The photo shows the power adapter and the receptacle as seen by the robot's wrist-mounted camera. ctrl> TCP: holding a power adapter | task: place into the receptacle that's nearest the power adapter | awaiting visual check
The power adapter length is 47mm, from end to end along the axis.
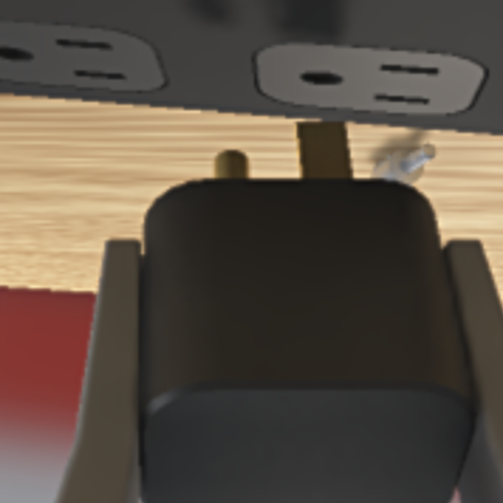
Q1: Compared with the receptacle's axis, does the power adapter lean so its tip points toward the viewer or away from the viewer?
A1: Away
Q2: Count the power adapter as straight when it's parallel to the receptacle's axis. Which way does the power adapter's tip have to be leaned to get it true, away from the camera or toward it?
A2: Toward
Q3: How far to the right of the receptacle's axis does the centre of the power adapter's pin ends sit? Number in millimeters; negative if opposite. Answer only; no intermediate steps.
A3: -10.7
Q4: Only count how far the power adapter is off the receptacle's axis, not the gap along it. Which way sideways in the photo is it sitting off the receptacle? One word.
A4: left
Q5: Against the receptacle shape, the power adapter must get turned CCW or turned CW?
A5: CCW
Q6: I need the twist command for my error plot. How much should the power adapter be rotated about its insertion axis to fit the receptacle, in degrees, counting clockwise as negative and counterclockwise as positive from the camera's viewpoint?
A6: 4°
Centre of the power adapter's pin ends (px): (276, 160)
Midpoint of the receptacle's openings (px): (366, 81)
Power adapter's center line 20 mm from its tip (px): (286, 276)
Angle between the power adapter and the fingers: 0 deg
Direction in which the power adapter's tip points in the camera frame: [0.00, -0.73, 0.68]
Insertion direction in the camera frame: [0.11, -0.98, 0.17]
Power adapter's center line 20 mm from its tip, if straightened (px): (260, 311)
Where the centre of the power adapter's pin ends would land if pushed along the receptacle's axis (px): (285, 73)
